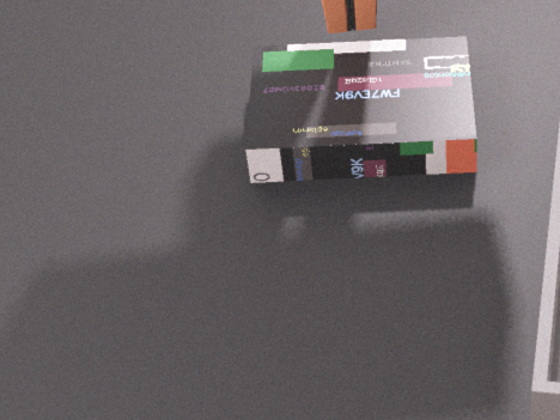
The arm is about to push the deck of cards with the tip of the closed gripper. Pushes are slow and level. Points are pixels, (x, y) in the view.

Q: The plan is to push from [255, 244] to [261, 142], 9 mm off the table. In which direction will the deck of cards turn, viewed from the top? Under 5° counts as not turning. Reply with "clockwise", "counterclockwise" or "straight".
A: clockwise
